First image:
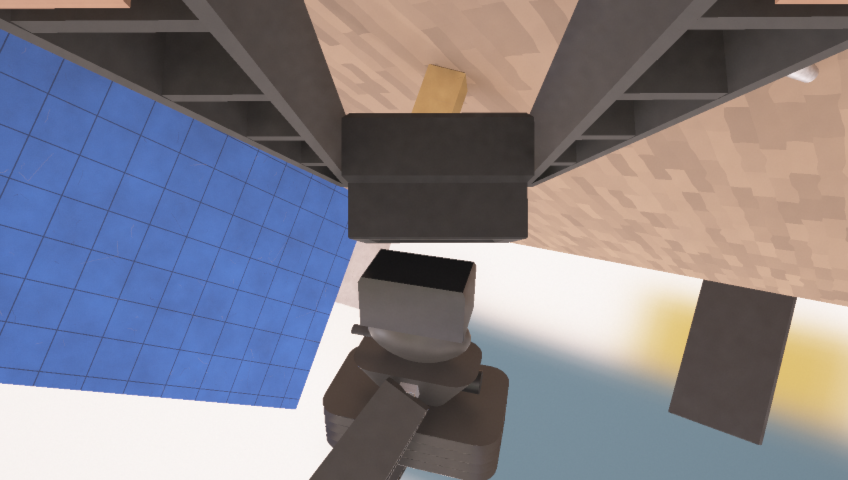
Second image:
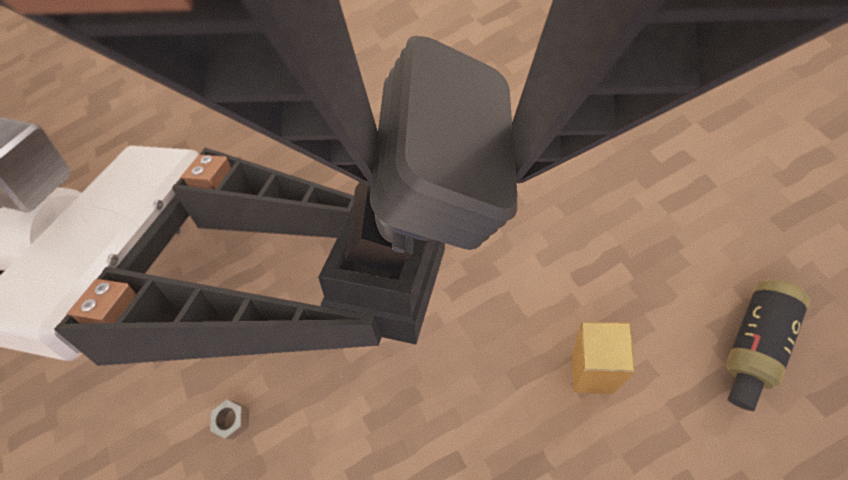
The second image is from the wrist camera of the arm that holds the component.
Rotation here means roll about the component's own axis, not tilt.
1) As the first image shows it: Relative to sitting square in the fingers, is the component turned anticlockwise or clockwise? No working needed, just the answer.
anticlockwise

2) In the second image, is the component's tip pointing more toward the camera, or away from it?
away
